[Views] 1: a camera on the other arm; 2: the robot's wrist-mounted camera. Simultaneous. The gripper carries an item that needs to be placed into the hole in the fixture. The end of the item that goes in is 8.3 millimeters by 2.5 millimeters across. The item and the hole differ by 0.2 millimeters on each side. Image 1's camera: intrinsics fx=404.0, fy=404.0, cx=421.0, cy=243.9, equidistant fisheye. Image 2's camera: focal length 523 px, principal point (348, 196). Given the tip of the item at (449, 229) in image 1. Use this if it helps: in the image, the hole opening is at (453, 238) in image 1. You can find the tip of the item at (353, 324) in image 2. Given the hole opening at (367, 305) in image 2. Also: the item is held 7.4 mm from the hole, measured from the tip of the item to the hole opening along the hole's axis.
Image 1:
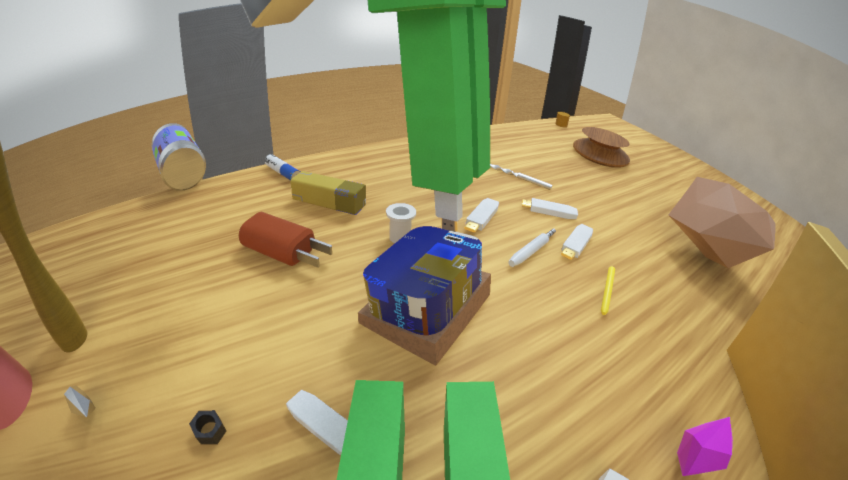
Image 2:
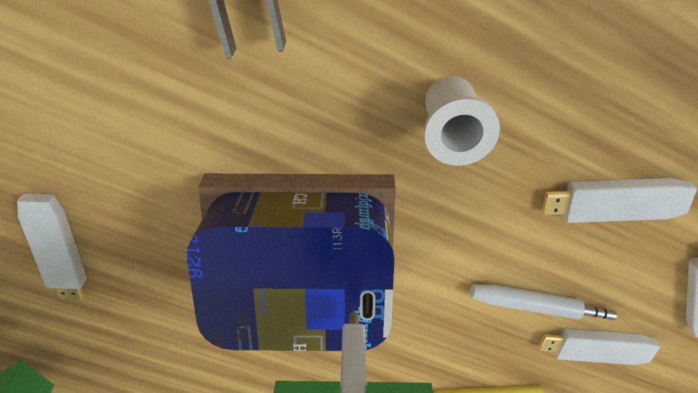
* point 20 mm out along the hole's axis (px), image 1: (452, 203)
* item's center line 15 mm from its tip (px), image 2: (353, 365)
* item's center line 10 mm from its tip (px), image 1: (448, 211)
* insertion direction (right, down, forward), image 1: [0.07, 0.85, 0.52]

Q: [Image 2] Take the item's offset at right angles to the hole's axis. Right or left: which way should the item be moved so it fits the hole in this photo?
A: right

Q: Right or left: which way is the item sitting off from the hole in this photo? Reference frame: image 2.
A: left
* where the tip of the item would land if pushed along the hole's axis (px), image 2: (353, 306)
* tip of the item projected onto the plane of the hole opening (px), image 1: (450, 242)
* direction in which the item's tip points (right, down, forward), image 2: [0.01, -0.43, 0.90]

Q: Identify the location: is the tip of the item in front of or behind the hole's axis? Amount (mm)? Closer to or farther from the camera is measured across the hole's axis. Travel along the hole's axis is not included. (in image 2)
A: 0 mm
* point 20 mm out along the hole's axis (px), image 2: (369, 357)
